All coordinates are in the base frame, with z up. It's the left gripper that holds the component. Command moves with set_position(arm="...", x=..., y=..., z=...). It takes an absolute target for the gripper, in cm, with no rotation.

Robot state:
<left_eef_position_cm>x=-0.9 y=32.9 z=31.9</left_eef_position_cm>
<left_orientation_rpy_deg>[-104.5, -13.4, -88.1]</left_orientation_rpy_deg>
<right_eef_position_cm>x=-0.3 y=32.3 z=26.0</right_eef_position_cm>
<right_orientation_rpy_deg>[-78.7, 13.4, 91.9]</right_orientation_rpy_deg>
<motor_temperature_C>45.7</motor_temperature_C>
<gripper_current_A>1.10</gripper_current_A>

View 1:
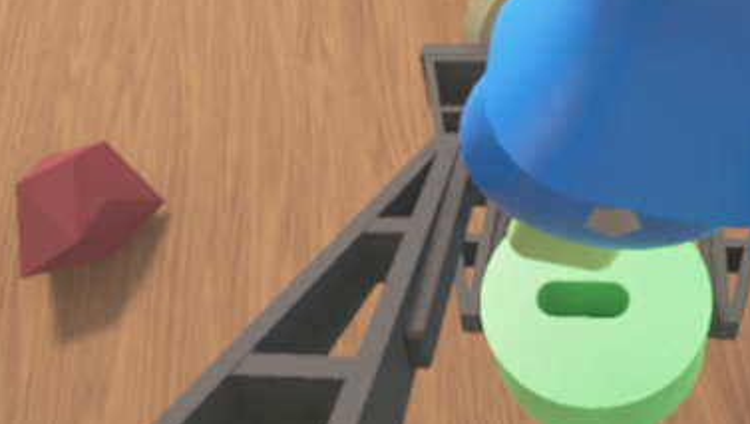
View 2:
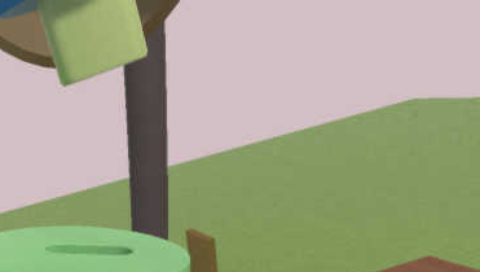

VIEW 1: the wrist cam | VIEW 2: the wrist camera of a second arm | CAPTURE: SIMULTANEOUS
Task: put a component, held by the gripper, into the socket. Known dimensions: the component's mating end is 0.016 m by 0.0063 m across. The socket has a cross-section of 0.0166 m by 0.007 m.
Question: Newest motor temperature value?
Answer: 45.7 C

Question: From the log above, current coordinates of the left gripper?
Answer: x=-0.9 y=32.9 z=31.9
